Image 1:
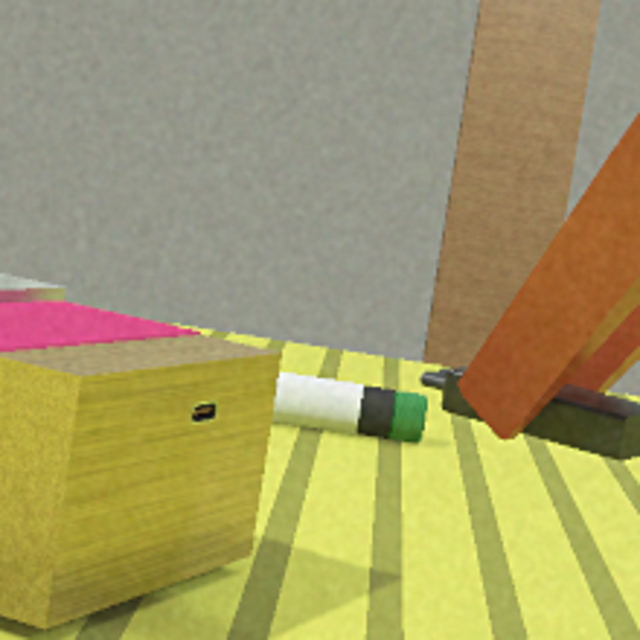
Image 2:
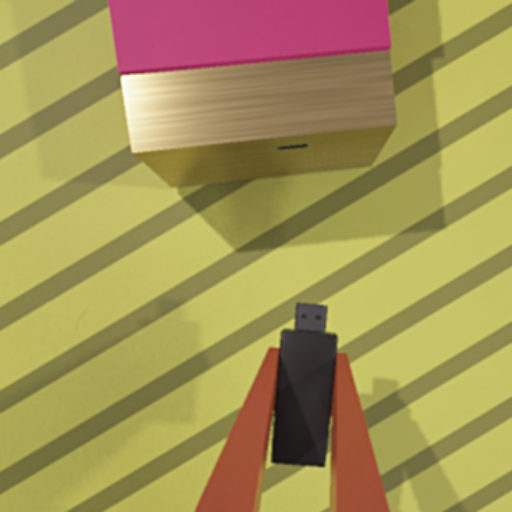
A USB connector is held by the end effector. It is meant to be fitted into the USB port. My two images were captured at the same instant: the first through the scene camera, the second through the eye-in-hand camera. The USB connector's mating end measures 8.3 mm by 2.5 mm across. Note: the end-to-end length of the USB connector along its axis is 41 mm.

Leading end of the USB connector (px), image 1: (432, 377)
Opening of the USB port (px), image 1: (204, 412)
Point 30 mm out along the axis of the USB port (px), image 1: (348, 447)
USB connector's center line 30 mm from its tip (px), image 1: (581, 418)
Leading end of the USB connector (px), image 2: (312, 303)
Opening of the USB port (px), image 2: (292, 146)
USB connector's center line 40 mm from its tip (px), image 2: (298, 455)
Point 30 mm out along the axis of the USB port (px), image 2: (305, 254)
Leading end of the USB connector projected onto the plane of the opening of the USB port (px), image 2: (291, 128)
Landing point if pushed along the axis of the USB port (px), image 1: (215, 329)

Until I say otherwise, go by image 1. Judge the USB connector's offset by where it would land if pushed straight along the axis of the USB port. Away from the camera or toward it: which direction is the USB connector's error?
Toward the camera.

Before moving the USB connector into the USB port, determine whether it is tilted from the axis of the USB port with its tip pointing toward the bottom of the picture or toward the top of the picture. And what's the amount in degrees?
Up, 3°

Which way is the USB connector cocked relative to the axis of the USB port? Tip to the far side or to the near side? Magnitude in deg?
Far side, 12°

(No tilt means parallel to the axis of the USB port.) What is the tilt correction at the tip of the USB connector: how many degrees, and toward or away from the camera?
12° toward the camera

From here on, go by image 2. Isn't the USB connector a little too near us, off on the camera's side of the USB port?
Yes

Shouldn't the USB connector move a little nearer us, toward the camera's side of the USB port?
No

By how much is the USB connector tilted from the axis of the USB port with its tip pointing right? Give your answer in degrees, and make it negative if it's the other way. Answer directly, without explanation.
12

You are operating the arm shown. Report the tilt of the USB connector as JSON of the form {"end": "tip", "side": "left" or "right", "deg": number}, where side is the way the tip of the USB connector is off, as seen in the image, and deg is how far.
{"end": "tip", "side": "right", "deg": 12}
